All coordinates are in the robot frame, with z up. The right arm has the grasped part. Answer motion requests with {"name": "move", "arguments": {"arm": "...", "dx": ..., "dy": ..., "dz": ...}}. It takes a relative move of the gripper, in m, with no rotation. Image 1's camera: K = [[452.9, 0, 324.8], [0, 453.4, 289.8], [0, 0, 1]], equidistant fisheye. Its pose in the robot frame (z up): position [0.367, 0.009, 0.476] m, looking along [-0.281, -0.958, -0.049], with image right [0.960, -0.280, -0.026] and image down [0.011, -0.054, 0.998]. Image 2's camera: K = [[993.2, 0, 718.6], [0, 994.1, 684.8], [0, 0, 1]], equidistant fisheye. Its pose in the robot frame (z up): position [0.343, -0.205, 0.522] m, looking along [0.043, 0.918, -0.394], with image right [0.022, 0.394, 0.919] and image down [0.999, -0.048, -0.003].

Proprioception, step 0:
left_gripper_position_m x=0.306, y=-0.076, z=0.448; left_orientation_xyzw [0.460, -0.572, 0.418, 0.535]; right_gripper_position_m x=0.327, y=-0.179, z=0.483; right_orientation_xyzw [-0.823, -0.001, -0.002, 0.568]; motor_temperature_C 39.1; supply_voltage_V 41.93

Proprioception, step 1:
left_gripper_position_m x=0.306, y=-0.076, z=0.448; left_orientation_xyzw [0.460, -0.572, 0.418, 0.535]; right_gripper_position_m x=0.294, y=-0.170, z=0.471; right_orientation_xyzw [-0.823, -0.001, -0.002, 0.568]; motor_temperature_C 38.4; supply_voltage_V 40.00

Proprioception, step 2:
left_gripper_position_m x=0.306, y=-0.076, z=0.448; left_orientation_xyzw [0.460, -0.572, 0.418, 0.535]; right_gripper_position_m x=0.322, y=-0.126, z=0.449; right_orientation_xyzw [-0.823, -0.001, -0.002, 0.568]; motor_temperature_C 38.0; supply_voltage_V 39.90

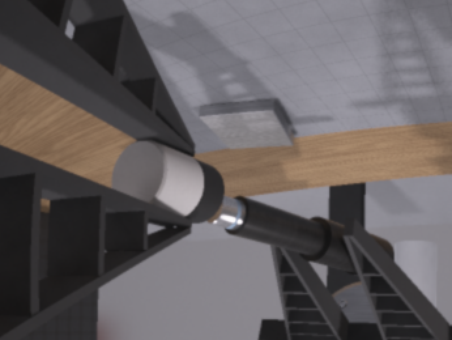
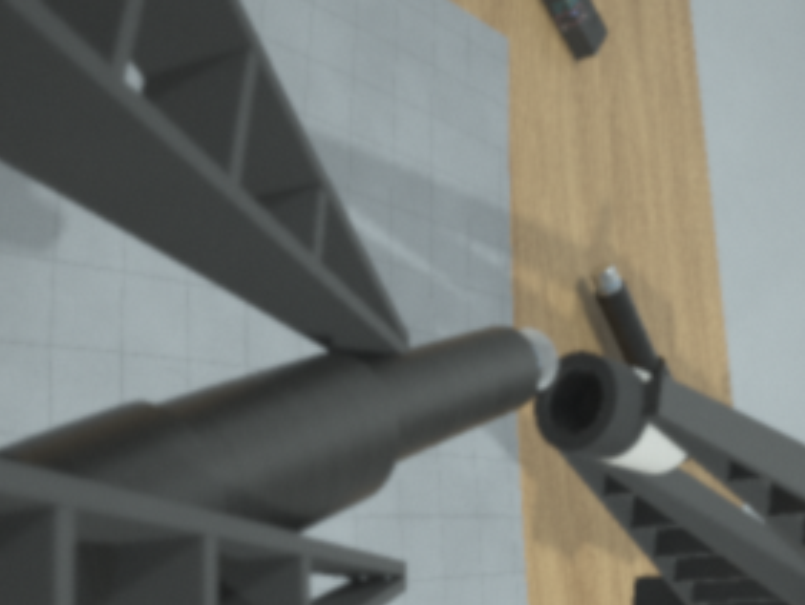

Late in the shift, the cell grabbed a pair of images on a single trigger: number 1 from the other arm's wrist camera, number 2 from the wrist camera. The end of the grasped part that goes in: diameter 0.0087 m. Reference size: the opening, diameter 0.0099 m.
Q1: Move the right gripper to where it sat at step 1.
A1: {"name": "move", "arguments": {"arm": "right", "dx": -0.028, "dy": -0.044, "dz": 0.022}}
